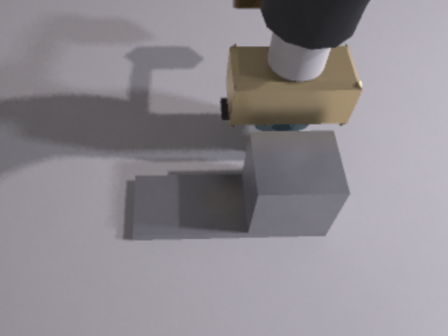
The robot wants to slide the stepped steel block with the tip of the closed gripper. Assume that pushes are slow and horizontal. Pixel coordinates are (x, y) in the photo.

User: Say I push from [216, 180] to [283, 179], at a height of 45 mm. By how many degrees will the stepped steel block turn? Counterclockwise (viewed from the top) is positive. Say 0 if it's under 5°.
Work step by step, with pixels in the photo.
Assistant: In the photo, it goes mostly right.
The center of mass is at [272, 189]. Projected to the push's height, it's at [275, 178].
The push's line passes through the center of mass.
Pushing right, through the center of mass, slides it with almost no turn.
Answer: 0
